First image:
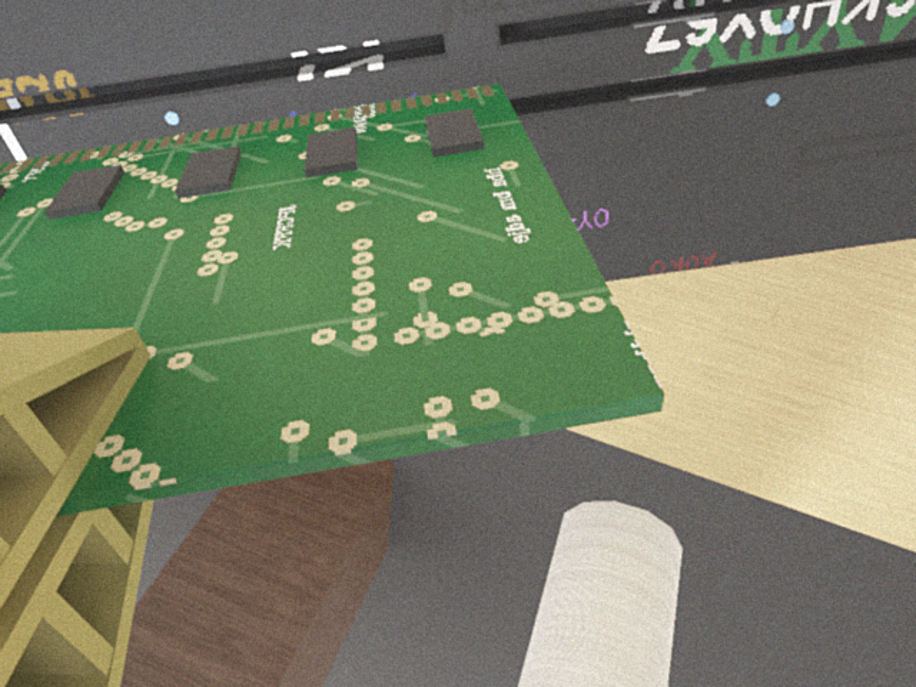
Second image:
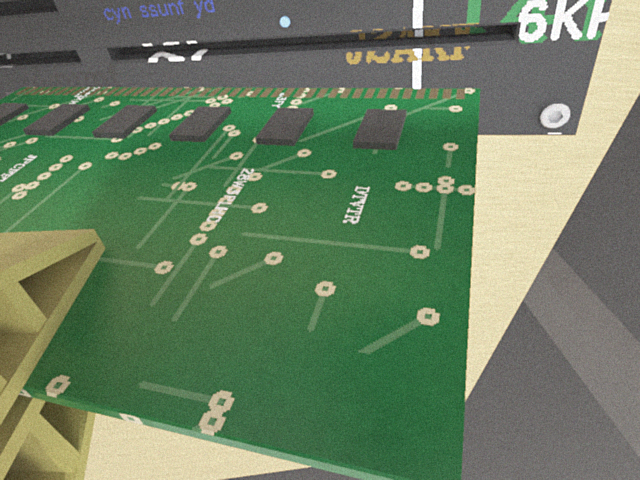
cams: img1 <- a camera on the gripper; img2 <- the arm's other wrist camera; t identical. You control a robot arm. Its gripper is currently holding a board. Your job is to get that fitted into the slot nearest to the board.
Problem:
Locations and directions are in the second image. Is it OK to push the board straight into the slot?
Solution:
Not yet. Swing the board's tail end 3° right, pivoting on its leading end. Move the board 0.69 cm right and 0.07 cm up in the image. Then push it straight in.
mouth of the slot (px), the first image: (160, 87)
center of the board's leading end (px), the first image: (161, 143)
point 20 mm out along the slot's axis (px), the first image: (119, 137)
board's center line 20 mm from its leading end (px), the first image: (120, 216)
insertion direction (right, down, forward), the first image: [-0.07, -0.64, 0.76]
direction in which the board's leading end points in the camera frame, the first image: [-0.13, -0.64, 0.76]
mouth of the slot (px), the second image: (289, 45)
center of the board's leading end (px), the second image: (218, 91)
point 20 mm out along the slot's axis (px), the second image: (260, 82)
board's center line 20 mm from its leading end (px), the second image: (161, 146)
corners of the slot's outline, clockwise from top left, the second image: (108, 48), (512, 25), (509, 41), (113, 61)
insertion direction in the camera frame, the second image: [0.22, -0.65, 0.72]
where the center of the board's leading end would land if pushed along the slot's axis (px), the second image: (259, 46)
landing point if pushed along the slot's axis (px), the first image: (203, 82)
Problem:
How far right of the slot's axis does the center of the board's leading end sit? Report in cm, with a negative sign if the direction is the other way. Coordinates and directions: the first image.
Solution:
+0.69
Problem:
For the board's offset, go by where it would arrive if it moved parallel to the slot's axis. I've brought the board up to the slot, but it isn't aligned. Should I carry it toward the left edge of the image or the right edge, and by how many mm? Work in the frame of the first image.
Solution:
The left edge, 6.9 mm
